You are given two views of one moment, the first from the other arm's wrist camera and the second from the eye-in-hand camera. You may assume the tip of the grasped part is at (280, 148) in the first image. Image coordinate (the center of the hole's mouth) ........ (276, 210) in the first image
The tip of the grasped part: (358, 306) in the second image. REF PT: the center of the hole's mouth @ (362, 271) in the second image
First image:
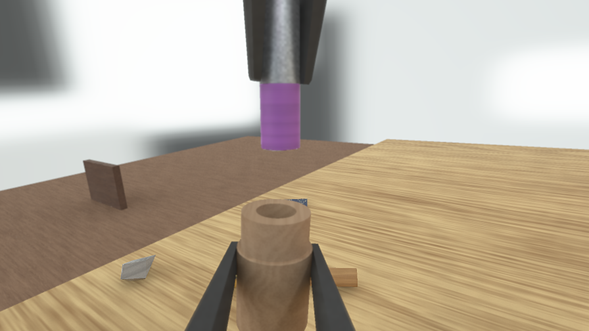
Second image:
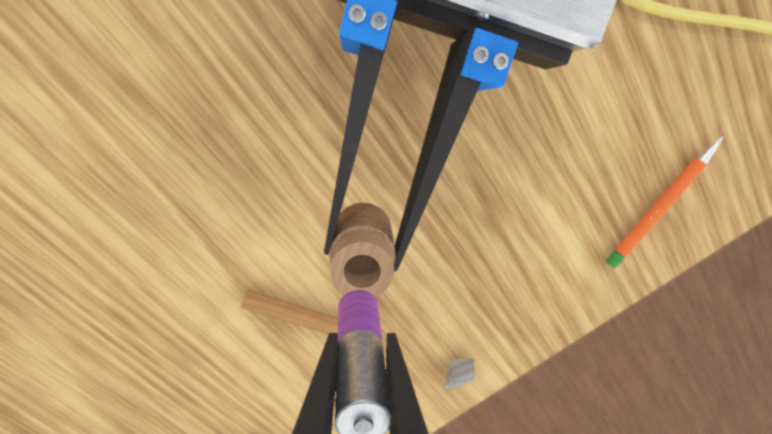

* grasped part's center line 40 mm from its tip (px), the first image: (278, 32)
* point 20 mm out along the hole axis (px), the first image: (278, 159)
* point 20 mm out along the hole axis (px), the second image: (361, 296)
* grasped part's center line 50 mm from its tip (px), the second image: (363, 422)
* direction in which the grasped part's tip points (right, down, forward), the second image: [-0.09, -0.38, 0.92]
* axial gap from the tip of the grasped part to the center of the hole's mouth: 23.8 mm
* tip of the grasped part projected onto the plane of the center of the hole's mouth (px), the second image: (359, 275)
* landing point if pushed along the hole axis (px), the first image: (278, 208)
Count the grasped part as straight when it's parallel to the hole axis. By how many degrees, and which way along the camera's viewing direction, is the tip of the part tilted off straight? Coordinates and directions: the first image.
2° toward the camera
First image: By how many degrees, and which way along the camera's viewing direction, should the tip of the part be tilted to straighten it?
2° away from the camera
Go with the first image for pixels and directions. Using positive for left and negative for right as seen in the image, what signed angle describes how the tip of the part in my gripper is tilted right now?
-3°
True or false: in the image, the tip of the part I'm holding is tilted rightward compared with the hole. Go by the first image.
True
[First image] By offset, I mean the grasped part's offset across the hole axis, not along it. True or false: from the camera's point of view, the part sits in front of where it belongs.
False
